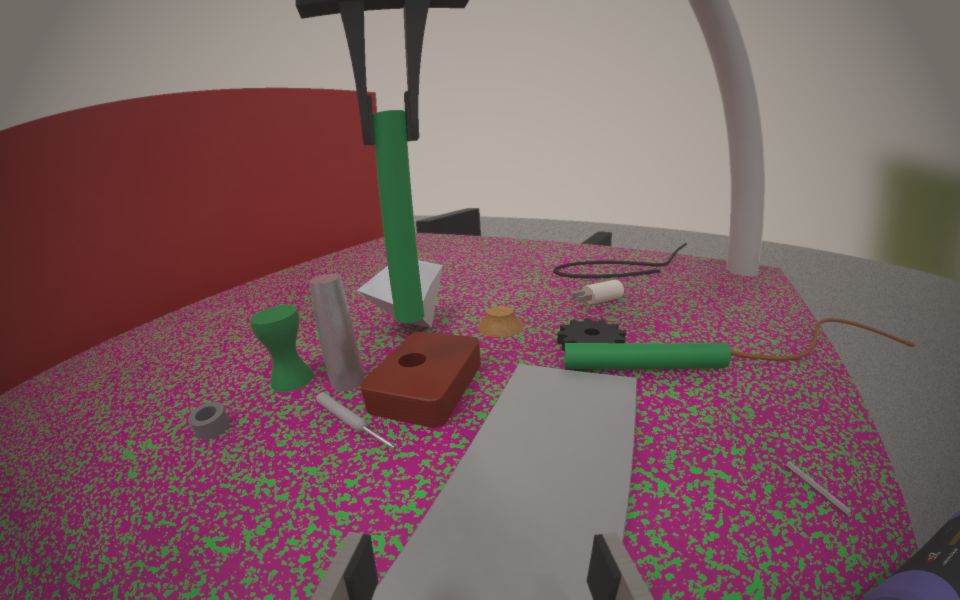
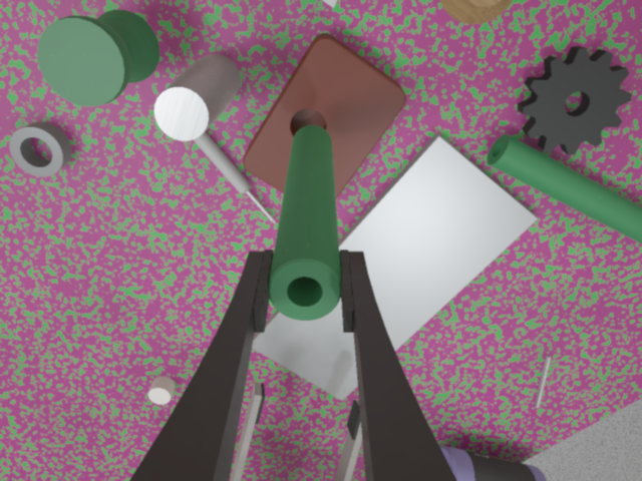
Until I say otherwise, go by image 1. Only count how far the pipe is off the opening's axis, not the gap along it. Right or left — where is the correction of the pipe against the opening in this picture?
Left
